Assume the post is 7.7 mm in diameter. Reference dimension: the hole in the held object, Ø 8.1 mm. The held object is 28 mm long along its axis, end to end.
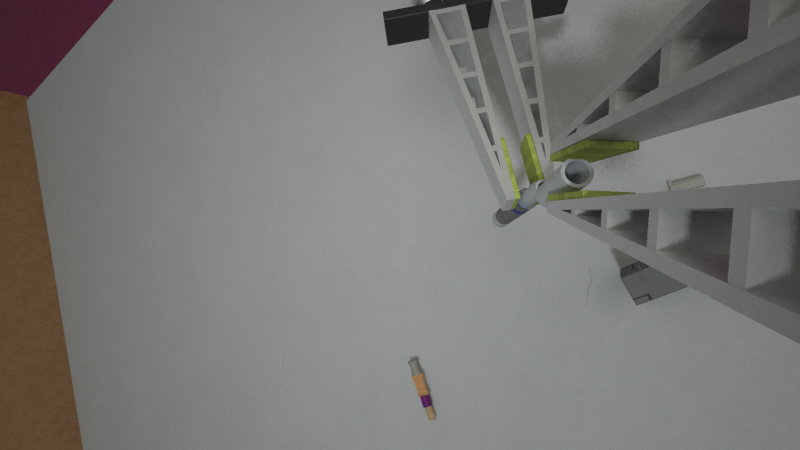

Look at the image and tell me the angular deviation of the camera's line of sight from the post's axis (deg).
22

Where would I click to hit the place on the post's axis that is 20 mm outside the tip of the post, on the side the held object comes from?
[560, 173]

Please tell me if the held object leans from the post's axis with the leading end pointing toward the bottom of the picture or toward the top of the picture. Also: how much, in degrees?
4° down

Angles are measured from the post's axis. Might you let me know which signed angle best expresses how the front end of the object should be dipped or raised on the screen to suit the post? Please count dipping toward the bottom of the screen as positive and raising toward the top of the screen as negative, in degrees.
-4°

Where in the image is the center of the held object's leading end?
[549, 195]

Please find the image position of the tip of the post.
[542, 186]

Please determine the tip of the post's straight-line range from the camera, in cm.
17.7 cm

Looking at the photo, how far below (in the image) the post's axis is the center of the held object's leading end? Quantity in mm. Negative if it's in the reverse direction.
5

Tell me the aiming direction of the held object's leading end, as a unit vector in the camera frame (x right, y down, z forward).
[0.03, 0.21, 0.98]

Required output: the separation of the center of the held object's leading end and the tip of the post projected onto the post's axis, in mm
5

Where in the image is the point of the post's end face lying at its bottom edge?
[543, 193]

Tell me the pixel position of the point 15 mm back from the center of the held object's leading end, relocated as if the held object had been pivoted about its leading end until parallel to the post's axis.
[563, 186]

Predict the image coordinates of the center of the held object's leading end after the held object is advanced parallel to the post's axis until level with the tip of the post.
[545, 198]

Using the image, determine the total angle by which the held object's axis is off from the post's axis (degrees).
4
